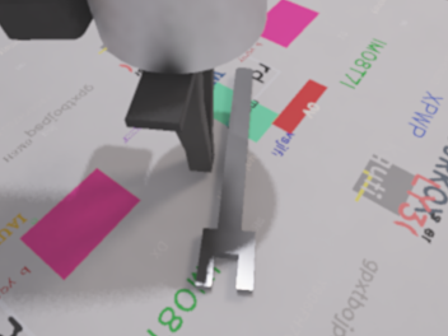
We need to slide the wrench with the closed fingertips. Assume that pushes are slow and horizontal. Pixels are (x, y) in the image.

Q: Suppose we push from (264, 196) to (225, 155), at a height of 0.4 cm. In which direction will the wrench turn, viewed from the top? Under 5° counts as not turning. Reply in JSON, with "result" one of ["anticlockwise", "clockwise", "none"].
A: {"result": "none"}
